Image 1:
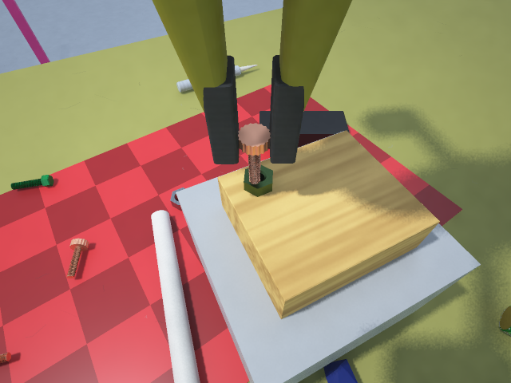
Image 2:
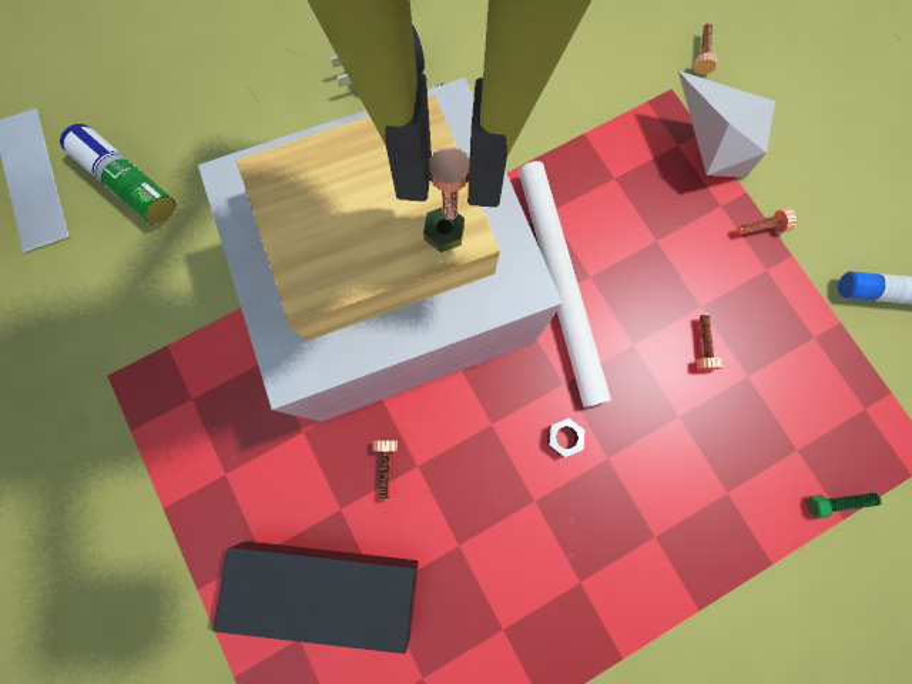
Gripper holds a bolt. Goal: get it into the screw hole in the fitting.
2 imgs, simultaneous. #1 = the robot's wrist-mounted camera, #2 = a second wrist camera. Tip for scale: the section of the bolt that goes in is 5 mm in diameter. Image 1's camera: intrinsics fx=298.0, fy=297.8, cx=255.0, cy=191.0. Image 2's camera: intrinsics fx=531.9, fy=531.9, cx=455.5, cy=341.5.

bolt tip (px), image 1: [254, 180]
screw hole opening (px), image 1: [258, 176]
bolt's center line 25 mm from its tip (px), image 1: [254, 139]
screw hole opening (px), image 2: [444, 225]
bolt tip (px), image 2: [450, 213]
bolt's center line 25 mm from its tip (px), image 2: [449, 169]
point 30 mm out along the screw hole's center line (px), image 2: [441, 179]
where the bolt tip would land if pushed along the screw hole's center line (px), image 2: [450, 215]
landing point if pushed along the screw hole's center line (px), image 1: [254, 182]
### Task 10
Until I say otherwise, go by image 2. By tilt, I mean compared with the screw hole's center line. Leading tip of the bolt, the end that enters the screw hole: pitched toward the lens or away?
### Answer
Toward the lens
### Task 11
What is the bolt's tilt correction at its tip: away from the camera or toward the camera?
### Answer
The tip needs 3° away from the camera.
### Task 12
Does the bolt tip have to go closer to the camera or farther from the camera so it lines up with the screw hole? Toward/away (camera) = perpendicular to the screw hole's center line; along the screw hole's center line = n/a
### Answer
closer
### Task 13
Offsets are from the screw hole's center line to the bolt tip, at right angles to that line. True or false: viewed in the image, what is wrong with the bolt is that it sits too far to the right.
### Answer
True
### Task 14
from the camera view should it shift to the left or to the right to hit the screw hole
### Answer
to the left
